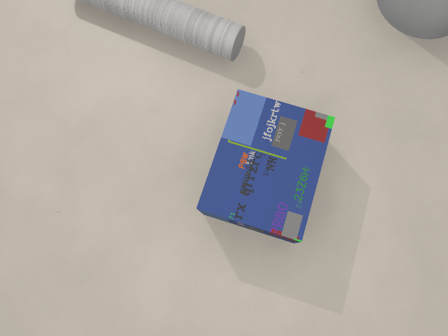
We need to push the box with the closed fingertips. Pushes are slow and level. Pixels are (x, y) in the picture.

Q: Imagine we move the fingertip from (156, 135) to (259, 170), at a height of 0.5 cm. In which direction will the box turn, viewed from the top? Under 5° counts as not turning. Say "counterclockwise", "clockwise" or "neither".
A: neither
